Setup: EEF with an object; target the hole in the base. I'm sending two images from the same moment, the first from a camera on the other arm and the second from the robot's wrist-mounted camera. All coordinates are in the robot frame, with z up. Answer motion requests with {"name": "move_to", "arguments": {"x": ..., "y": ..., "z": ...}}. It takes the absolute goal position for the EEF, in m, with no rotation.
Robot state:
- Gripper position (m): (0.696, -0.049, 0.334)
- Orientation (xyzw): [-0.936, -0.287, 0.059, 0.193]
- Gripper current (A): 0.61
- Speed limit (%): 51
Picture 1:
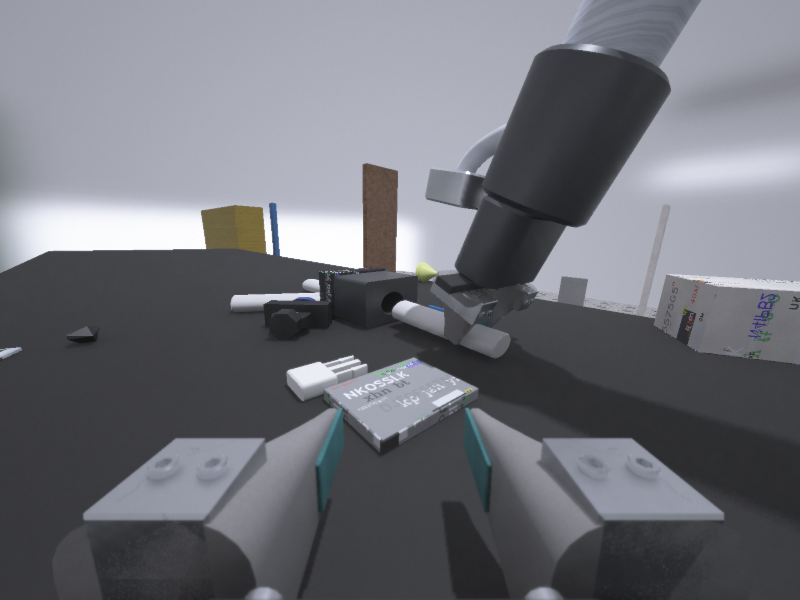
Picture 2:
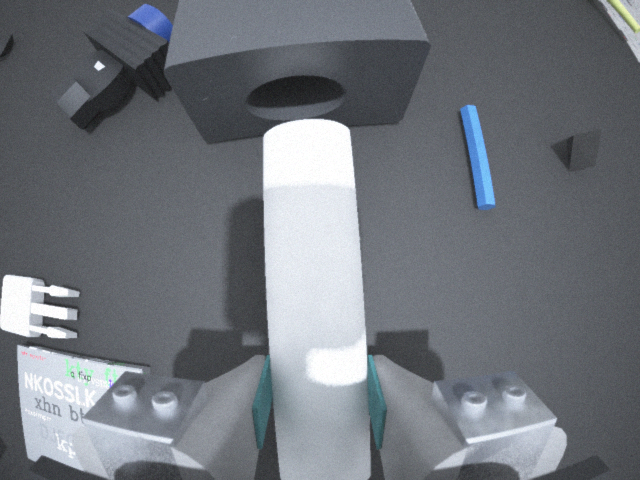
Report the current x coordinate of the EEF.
0.696
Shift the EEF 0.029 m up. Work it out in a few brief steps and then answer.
Now at (0.696, -0.049, 0.334)
Move by (0.000, 0.000, 0.029)
x: 0.696 + 0.000 = 0.696
y: -0.049 + 0.000 = -0.049
z: 0.334 + 0.029 = 0.363
=> {"name": "move_to", "arguments": {"x": 0.696, "y": -0.049, "z": 0.363}}
